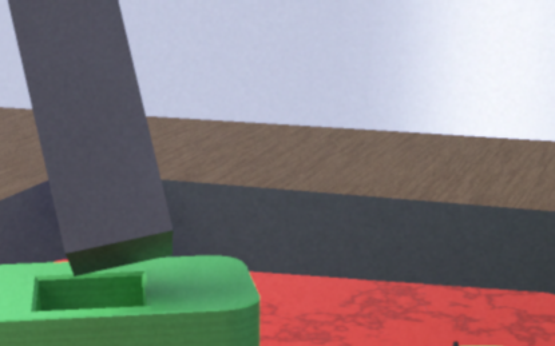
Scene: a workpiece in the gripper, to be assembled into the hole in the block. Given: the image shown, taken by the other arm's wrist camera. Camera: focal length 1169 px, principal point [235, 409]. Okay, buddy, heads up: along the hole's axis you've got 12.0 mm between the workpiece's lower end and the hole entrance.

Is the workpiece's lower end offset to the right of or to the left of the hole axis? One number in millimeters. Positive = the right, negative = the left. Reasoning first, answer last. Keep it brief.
Tip at [121, 254], hole at [90, 290]
Gap along the axis ≈ 12.0 mm
Pushed straight in, it lands at [123, 297]
Its miss has a component of 32.3 px to the right
Scale that way ≈ 3.68 px/mm
Offset = 32.3 / 3.68 = 8.8 mm
=> 8.8
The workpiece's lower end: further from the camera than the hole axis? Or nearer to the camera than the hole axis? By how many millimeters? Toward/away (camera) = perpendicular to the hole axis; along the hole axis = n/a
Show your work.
Tip at [121, 254], hole at [90, 290]
Gap along the axis ≈ 12.0 mm
Pushed straight in, it lands at [123, 297]
Its miss has a component of 8.1 px nearer to the camera
Scale that way ≈ 1.14 px/mm
Offset = 8.1 / 1.14 = 7.1 mm
=> 7.1 mm nearer
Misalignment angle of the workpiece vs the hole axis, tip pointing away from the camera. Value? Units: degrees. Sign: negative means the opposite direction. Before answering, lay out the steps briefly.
If it were straight, the workpiece would be seen about 74° from end-on
It's seen about 103° from end-on
Its tail end leans 103 - 74 = 29° further from the camera, so its tip points nearer to the camera
=> -29
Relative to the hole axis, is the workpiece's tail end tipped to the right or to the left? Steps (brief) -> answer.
Tip at [121, 254]
50 mm back along its center line: [80, 77]
If it were straight, that would be at [111, 60]
The difference has a component of 32.0 px to the left
At about 3.87 px/mm, that's 32.0 / 3.87 = 8.3 mm
Its tail end leans asin(8.3 / 50) = 10° that way, so its tip points to the right
=> left
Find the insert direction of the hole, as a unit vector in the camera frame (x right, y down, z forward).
[0.01, 0.91, 0.41]
